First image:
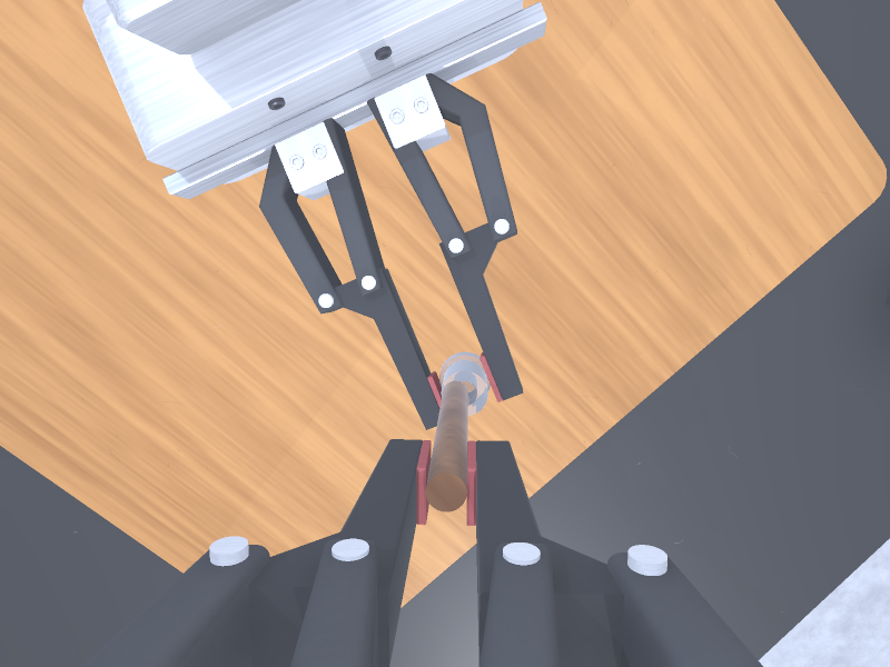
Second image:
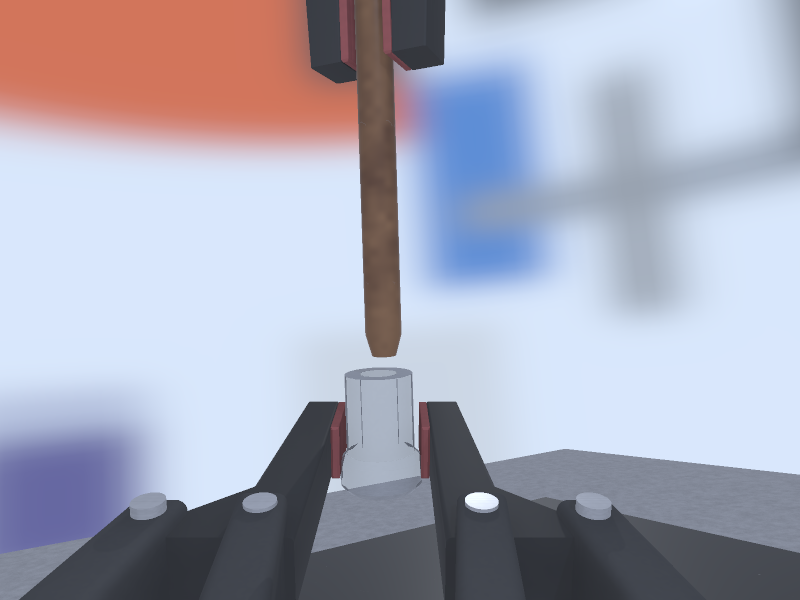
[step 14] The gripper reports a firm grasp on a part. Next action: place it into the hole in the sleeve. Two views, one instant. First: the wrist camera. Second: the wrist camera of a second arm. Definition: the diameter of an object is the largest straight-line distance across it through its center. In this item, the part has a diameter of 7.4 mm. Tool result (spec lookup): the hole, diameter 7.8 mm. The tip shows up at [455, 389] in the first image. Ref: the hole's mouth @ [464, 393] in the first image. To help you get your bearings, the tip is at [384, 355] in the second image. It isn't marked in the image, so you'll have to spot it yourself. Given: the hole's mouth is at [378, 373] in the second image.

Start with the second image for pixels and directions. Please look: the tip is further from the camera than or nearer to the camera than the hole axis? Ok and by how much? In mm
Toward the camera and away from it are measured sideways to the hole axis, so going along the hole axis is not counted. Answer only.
3.3 mm nearer
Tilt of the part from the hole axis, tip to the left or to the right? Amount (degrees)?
0°
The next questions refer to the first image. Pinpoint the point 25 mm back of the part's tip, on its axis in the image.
[453, 413]
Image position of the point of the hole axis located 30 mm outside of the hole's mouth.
[463, 423]
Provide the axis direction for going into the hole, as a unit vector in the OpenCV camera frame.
[0.04, -0.16, 0.99]
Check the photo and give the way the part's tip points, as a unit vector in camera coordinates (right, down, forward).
[0.04, -0.16, 0.99]
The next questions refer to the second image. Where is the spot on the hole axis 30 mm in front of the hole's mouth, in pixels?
[373, 228]
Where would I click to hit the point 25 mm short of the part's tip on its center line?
[380, 231]
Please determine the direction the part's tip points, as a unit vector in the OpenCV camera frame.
[0.03, 1.00, 0.06]
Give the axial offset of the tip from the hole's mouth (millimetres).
4.2
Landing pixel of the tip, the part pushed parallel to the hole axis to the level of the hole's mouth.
[384, 376]
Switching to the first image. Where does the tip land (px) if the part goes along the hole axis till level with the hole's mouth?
[456, 385]
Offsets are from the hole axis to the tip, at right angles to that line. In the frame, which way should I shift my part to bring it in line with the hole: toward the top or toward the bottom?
bottom
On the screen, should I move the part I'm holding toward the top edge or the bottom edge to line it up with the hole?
bottom
